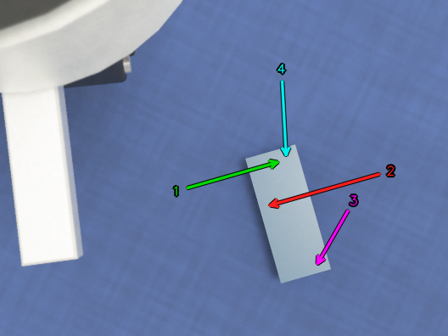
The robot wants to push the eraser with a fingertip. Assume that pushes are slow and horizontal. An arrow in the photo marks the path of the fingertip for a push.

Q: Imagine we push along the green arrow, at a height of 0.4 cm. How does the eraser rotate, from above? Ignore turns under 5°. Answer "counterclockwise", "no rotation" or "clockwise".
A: clockwise
